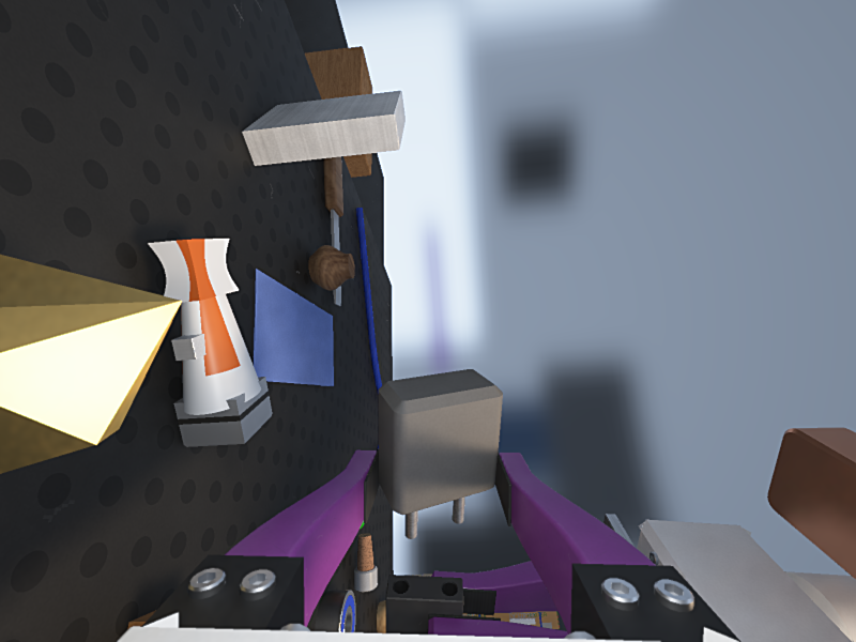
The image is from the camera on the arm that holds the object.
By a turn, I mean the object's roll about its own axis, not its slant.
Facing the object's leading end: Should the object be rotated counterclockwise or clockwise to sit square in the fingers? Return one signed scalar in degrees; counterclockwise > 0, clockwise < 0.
26

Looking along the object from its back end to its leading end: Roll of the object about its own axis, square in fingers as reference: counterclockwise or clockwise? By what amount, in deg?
counterclockwise, 26°

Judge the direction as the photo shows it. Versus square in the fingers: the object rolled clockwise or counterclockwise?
counterclockwise
